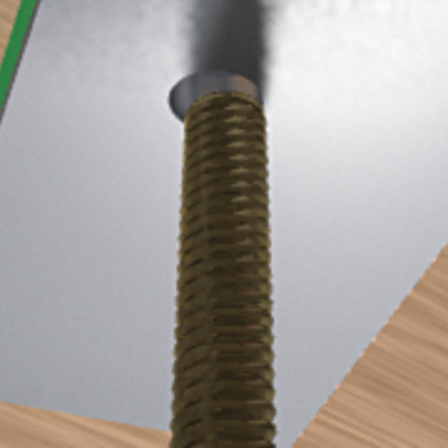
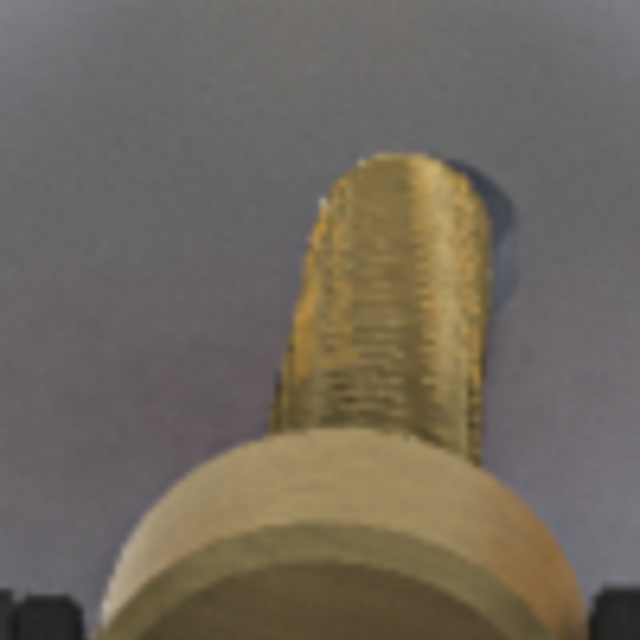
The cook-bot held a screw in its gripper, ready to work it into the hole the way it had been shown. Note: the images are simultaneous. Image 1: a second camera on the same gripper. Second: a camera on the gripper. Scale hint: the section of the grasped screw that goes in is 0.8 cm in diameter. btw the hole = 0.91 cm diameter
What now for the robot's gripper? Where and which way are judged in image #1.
Tilt the screw's back end 5° left, pivoting on its leading end. Move the screw 1.1 mm left and 1.1 mm to the near side. Then push it straight in.
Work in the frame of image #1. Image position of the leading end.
(225, 114)
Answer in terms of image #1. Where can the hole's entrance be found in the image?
(215, 102)
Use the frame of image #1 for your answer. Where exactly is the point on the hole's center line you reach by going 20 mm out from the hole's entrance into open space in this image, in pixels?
(192, 318)
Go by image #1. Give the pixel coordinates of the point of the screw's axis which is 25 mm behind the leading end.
(223, 405)
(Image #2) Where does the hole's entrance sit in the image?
(425, 252)
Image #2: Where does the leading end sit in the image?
(403, 232)
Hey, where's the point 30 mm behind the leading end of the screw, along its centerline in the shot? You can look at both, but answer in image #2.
(360, 543)
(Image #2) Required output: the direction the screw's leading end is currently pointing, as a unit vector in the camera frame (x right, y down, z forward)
[0.06, -0.35, 0.94]
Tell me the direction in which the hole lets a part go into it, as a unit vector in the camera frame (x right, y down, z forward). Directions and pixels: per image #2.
[-0.02, -0.36, 0.93]
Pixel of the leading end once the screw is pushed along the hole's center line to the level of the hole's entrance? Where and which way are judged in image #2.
(402, 228)
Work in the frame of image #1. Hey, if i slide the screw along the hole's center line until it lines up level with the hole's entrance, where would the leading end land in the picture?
(226, 110)
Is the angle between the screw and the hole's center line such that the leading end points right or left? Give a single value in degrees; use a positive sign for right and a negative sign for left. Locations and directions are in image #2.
4
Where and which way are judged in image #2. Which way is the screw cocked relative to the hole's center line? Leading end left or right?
Right
